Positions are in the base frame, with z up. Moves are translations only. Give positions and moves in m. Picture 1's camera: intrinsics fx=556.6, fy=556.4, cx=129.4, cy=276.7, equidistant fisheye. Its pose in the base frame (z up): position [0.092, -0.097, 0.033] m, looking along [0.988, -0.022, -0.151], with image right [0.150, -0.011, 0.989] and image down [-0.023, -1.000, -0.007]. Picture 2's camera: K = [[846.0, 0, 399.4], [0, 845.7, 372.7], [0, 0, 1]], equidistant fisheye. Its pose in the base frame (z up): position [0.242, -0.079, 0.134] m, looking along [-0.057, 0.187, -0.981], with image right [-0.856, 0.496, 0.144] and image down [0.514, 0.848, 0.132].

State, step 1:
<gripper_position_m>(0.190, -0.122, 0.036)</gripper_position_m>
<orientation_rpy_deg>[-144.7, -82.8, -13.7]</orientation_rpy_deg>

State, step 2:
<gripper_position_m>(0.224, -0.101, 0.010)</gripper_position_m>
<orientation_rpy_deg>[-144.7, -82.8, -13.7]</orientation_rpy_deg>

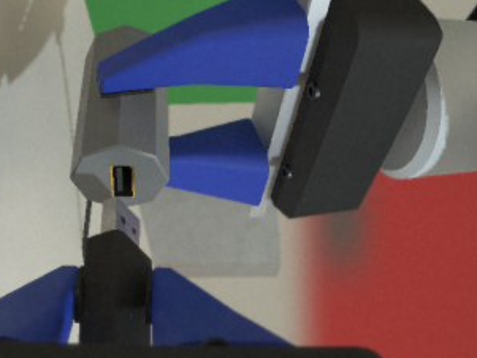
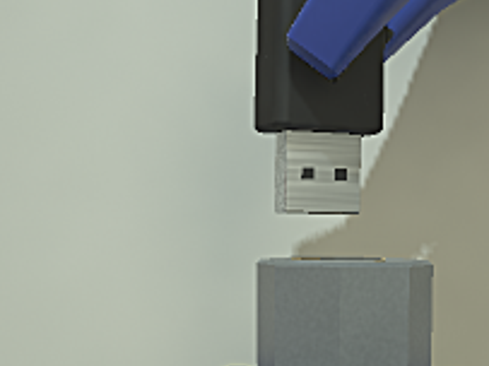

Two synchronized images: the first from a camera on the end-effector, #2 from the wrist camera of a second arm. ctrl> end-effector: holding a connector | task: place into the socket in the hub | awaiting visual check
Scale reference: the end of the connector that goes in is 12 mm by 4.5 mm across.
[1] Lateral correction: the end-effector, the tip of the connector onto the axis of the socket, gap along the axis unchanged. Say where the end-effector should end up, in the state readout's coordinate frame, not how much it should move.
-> (0.221, -0.099, 0.010)
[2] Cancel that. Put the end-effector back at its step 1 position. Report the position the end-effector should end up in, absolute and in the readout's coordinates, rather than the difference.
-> (0.190, -0.122, 0.036)
